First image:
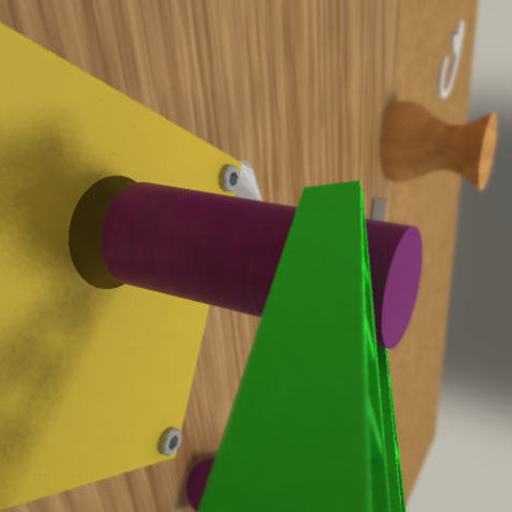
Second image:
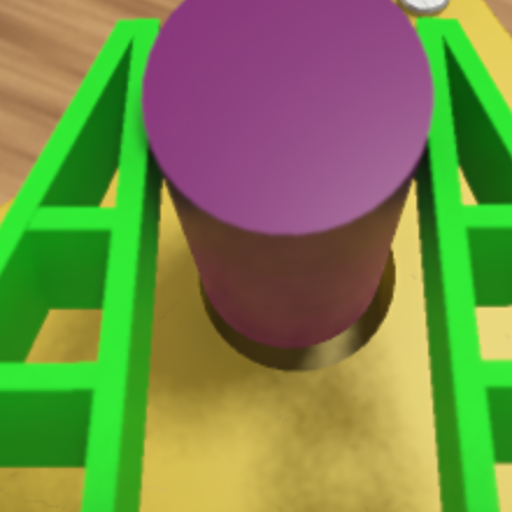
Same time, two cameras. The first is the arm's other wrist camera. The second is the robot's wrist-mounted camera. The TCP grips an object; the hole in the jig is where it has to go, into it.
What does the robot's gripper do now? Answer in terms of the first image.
It's lined up and straight, so slide it straight in.
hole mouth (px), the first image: (115, 233)
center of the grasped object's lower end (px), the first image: (141, 234)
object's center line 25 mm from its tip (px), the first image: (255, 257)
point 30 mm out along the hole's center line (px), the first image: (249, 261)
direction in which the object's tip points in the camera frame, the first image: [-0.92, -0.19, 0.34]
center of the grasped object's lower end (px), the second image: (291, 256)
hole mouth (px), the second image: (297, 272)
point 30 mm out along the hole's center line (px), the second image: (298, 205)
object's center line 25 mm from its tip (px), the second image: (289, 196)
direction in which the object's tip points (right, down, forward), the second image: [0.00, 0.28, 0.96]
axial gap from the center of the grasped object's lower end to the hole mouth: 6 mm
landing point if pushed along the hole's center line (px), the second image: (291, 268)
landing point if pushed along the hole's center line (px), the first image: (115, 229)
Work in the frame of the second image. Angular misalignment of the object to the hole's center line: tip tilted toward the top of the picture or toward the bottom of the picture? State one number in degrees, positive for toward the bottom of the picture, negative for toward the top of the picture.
0
